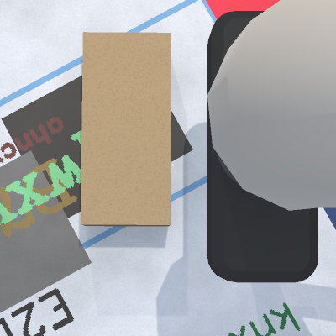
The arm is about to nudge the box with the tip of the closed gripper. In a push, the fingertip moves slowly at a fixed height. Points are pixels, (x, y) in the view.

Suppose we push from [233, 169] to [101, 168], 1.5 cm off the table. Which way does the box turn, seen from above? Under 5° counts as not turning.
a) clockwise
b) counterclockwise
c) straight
a
